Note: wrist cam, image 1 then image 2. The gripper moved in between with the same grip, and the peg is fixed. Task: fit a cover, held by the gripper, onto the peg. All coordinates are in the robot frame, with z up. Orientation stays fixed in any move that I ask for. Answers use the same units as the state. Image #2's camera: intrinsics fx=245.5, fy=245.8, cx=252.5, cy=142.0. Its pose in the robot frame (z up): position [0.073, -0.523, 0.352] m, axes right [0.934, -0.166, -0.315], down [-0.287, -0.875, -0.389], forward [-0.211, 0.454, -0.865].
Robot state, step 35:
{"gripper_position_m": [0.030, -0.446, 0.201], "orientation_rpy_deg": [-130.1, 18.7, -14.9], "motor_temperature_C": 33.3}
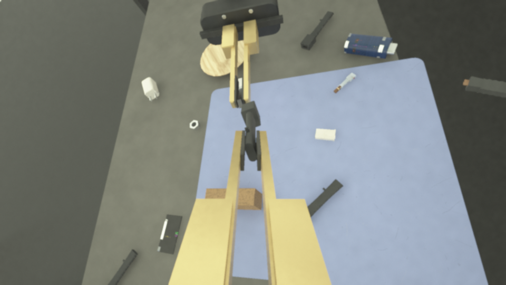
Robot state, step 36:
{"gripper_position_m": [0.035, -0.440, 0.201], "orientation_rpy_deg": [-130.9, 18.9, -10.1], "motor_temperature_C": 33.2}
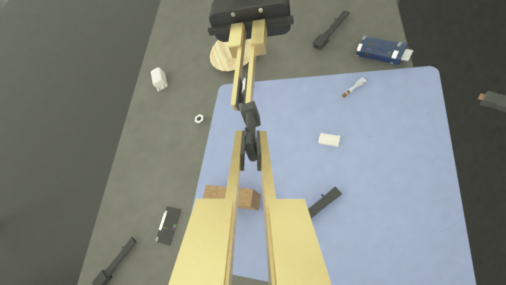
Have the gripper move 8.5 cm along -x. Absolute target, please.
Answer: [-0.050, -0.440, 0.201]

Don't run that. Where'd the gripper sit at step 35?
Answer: [0.030, -0.446, 0.201]

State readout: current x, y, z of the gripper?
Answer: [0.035, -0.440, 0.201]
